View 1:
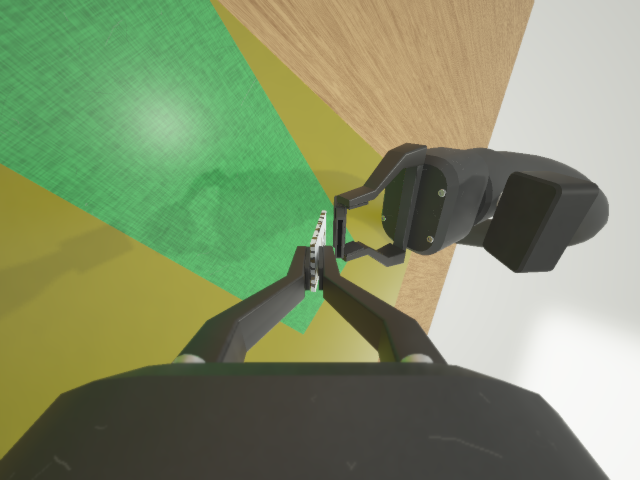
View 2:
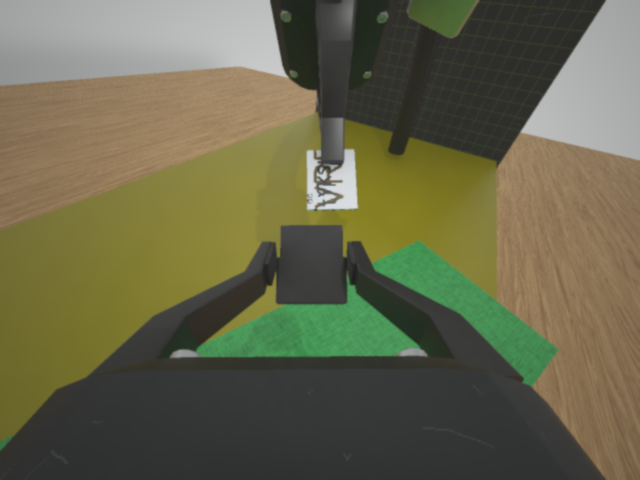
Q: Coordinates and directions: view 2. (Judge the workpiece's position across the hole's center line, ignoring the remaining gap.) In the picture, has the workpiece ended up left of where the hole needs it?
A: No
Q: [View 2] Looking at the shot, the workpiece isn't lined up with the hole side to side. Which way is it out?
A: Right
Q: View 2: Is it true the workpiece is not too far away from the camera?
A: No
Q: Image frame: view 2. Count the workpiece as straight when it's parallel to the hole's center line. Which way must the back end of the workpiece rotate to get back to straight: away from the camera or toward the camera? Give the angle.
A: Toward the camera, 5°
